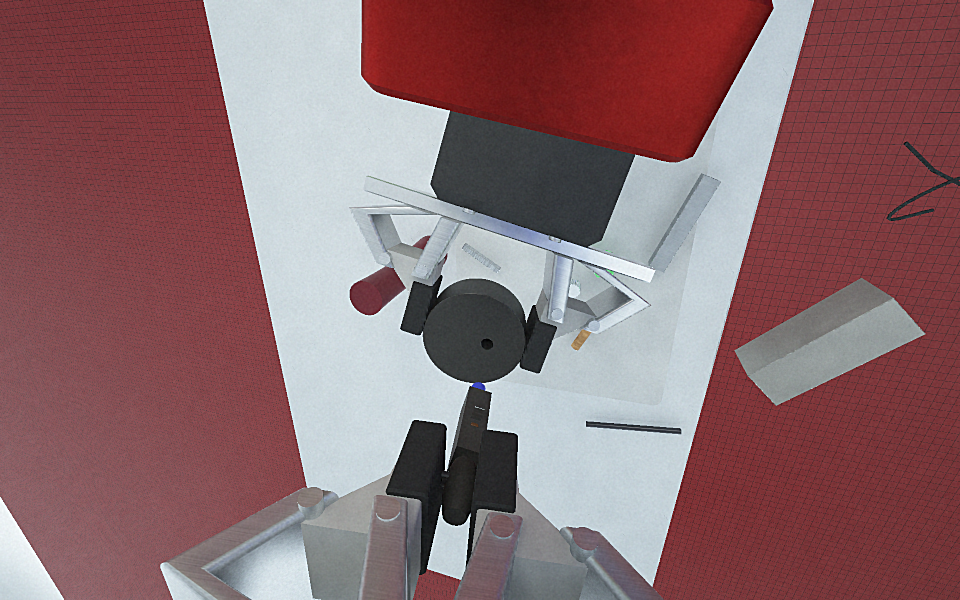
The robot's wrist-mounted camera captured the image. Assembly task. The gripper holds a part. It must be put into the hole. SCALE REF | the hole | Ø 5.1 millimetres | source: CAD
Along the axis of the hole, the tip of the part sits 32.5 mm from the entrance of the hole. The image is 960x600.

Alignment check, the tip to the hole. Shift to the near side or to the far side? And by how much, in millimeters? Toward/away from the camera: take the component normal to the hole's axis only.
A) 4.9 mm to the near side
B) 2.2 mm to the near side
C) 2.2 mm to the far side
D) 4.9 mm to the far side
C
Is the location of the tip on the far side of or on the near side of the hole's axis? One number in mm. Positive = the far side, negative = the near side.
-2.2
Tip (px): (478, 387)
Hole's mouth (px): (487, 344)
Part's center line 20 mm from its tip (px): (470, 429)
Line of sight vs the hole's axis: 31°
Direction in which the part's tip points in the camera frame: [0.11, -0.41, 0.91]
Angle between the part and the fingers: 0°
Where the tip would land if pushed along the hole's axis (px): (487, 339)
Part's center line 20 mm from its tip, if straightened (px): (470, 429)
